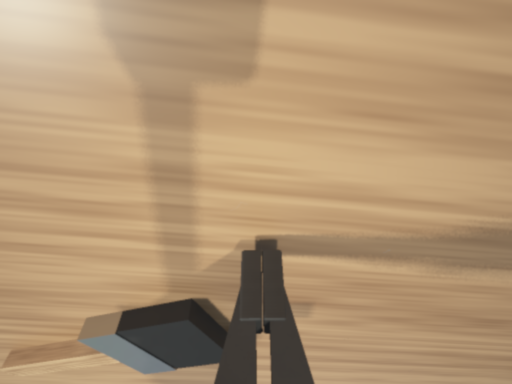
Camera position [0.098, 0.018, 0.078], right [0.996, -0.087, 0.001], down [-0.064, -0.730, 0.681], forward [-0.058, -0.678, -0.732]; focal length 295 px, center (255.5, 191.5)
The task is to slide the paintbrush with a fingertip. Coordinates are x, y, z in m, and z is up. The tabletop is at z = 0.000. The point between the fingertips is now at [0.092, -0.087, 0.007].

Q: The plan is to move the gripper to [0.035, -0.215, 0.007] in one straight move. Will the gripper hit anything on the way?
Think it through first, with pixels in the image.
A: Path of the gripper's tip: [261, 258] to [197, 364]
Height above the table: 0.007 m to 0.007 m
After 0.066 m, a finger hits the paintbrush at [208, 337].
Answer: Yes
